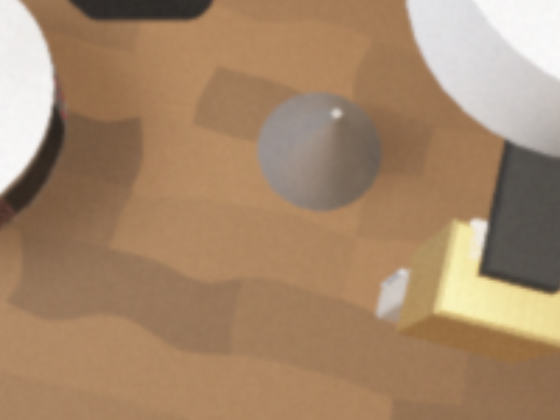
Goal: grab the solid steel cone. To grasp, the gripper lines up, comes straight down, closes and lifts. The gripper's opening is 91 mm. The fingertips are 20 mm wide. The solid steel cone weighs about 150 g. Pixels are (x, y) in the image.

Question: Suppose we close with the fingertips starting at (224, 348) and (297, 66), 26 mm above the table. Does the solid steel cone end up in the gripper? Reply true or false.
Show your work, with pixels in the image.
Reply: Way in: clear.
The fingers overlap it by 6 mm from their tips.
They only catch its edge, so the first finger pushes it aside.
Answer: false
